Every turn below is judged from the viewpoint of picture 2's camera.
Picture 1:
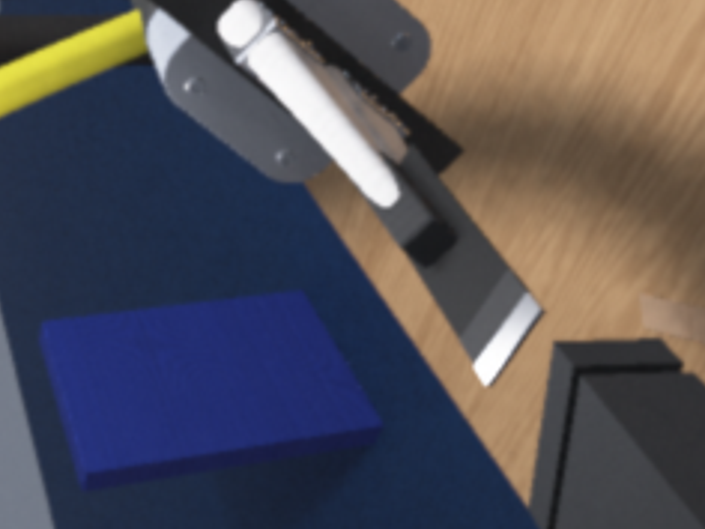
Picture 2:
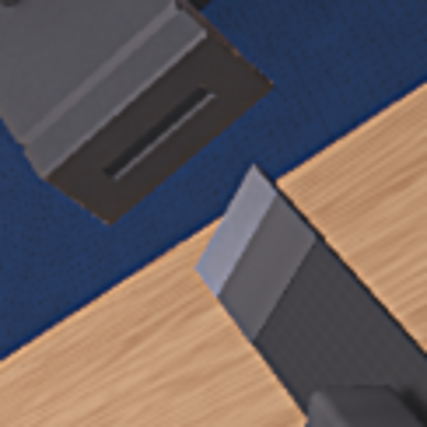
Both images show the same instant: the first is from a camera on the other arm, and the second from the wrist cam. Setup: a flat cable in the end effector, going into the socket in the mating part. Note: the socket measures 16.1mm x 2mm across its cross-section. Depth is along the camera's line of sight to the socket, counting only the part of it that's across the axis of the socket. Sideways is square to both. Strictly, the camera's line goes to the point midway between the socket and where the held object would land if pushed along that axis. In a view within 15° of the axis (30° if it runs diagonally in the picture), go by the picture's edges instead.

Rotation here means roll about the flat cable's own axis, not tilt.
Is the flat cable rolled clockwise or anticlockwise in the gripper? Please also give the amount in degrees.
clockwise, 17°
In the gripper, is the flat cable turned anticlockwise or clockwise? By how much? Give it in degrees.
clockwise, 17°
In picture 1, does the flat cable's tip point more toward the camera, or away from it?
toward
